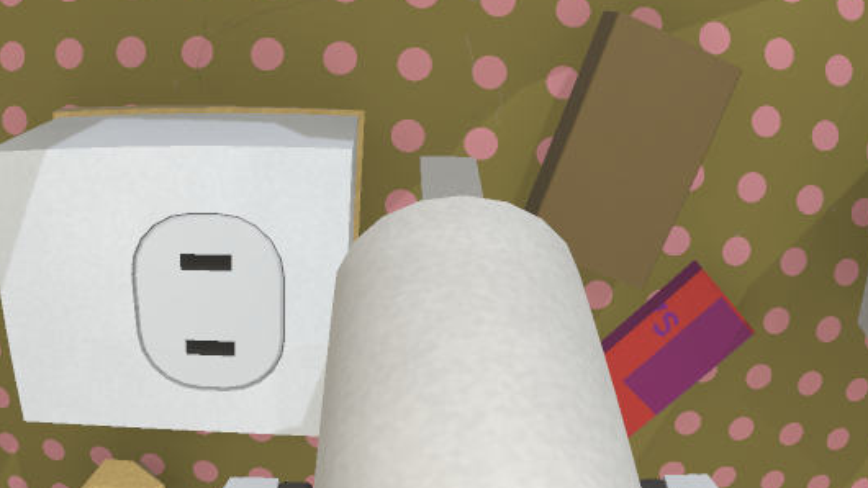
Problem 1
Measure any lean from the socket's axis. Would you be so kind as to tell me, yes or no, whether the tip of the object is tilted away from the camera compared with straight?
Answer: No
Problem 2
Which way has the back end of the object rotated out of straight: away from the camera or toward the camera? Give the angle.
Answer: Away from the camera, 14°
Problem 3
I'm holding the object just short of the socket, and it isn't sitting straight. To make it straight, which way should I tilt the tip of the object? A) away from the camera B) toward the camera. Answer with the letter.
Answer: A
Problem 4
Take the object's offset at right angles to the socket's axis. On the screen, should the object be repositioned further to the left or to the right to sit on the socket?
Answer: It should be repositioned further to the left.
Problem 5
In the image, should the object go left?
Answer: Yes
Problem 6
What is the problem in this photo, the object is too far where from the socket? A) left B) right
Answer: B
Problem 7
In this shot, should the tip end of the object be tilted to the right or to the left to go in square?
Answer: It should be tilted to the right.
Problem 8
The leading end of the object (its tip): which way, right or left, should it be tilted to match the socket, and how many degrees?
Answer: Right, 2°
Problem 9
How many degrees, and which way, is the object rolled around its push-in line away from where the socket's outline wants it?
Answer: 4° counterclockwise.
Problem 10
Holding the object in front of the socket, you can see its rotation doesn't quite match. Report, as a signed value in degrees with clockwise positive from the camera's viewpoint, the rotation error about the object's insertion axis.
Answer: -4 degrees
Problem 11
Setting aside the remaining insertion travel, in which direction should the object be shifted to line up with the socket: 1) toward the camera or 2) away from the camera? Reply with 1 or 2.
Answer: 2
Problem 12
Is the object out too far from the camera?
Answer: No
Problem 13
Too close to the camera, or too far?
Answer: Too close.
